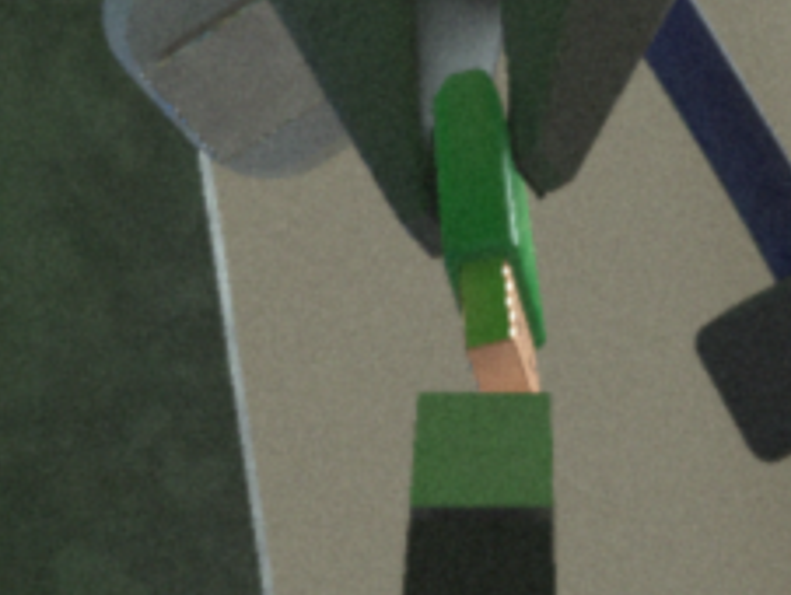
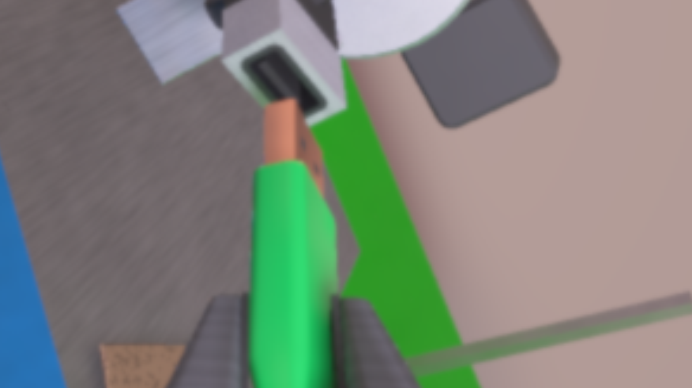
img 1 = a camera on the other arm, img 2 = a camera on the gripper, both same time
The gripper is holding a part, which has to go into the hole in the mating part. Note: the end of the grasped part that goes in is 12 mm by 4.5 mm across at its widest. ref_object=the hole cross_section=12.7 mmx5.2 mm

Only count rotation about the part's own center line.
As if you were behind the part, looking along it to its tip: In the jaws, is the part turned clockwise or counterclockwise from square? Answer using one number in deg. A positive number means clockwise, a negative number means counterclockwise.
-21.1
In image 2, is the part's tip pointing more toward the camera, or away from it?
Away
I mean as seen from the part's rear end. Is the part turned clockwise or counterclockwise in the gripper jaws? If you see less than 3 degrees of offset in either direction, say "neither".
Counterclockwise
